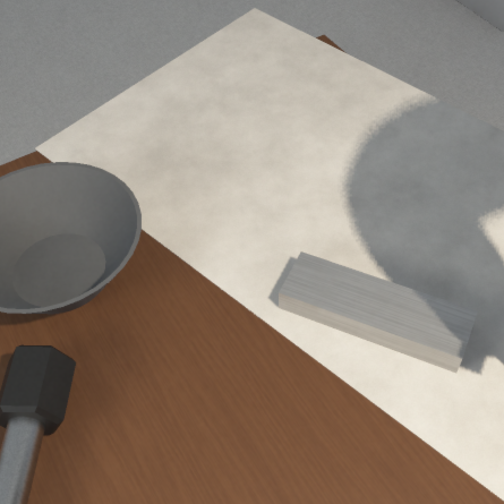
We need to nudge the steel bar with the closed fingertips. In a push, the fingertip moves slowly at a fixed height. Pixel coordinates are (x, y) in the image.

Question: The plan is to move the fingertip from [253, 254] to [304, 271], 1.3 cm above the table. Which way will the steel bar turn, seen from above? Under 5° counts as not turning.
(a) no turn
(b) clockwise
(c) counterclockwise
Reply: a
